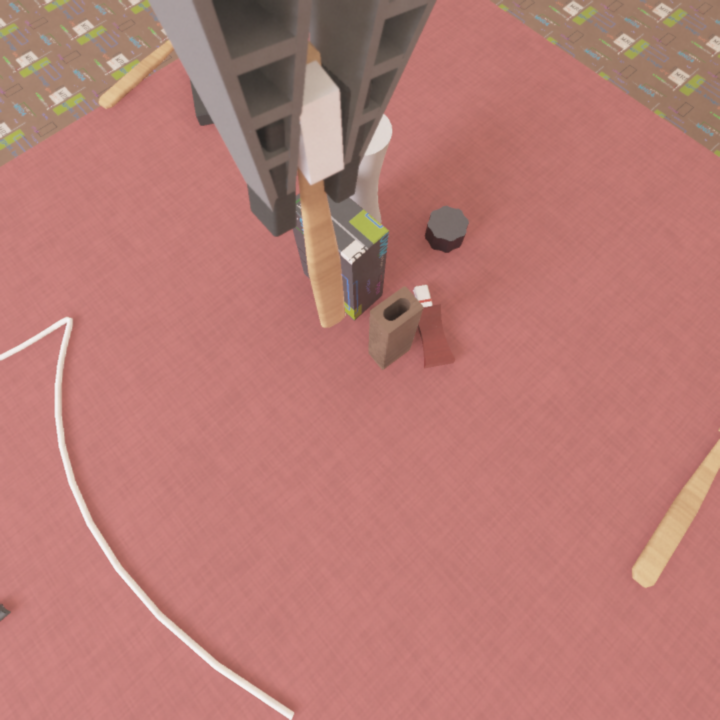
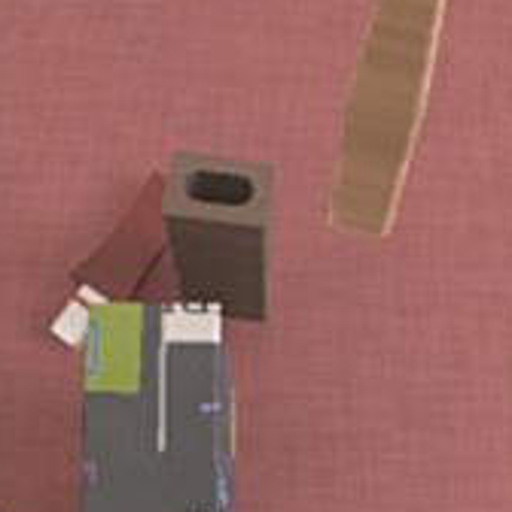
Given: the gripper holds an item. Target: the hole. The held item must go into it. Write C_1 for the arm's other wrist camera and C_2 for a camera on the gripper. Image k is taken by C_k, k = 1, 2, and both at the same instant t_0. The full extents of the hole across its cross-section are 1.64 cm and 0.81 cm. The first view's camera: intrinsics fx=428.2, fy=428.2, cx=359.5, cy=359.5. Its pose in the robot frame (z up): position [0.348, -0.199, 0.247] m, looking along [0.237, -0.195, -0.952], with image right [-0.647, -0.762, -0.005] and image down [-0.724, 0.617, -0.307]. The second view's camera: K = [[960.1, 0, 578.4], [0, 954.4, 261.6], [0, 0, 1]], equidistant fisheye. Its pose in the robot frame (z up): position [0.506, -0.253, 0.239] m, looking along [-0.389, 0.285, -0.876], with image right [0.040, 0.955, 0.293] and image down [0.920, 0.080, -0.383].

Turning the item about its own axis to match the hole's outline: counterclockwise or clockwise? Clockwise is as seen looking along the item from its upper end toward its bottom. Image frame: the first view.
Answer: Counterclockwise

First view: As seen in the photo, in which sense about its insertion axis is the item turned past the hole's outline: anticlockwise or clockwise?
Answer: clockwise

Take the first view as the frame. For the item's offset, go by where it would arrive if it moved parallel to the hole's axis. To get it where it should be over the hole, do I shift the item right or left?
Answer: right

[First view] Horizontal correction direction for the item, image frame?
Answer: right

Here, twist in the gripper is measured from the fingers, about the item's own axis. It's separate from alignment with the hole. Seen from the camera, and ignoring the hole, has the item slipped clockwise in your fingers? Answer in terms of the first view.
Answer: Yes

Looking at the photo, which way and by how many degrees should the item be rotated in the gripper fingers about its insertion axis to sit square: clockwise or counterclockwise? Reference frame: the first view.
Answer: counterclockwise, 9°

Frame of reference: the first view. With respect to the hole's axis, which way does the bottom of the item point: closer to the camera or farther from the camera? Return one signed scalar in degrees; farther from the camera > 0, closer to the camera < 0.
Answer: 0

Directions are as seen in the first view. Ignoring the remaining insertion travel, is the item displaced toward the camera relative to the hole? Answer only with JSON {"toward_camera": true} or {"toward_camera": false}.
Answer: {"toward_camera": true}

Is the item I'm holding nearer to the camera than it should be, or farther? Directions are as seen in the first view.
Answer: It's nearer than it should be.
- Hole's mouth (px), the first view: [396, 309]
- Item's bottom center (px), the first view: [333, 322]
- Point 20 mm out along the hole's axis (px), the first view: [400, 291]
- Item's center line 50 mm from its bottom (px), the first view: [325, 271]
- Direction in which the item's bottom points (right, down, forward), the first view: [0.01, 0.31, 0.95]
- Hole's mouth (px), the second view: [218, 188]
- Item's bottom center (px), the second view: [357, 231]
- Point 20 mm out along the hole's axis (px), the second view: [215, 144]
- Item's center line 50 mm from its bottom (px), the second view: [384, 109]
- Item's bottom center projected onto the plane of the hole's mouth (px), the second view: [353, 249]
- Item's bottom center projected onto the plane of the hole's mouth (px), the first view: [334, 329]

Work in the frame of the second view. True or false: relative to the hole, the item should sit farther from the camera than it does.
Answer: True

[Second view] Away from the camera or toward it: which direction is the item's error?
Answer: Toward the camera.
